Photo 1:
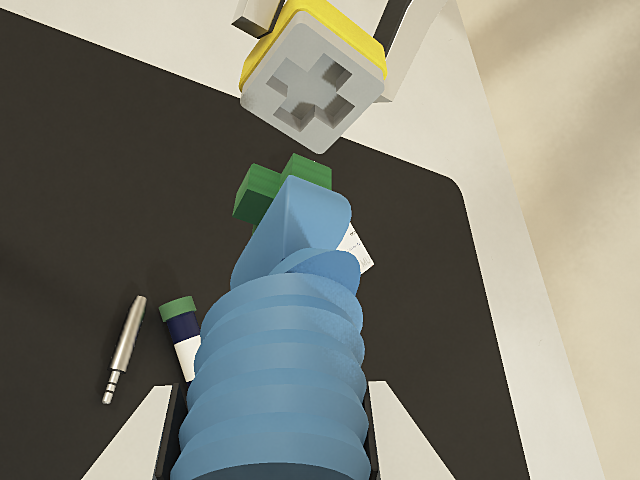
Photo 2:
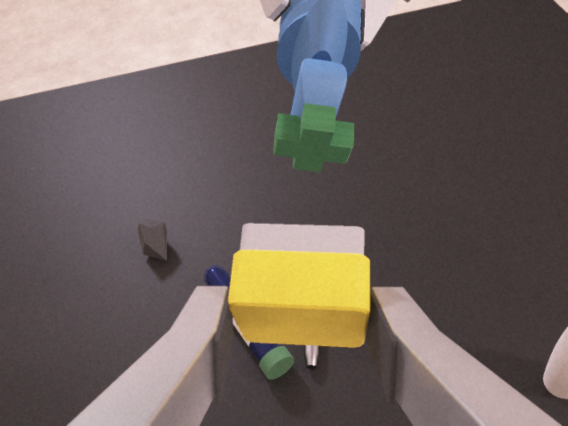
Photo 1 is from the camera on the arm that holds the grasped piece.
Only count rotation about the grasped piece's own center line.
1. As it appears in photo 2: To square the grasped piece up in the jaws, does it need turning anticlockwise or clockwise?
Clockwise
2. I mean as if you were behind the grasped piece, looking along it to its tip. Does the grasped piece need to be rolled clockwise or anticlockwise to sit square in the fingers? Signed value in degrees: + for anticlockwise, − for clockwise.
+26
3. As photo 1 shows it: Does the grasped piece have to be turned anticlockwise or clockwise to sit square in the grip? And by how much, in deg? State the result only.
Anticlockwise, 26°
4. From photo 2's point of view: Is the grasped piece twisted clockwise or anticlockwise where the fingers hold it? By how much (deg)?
Anticlockwise, 26°
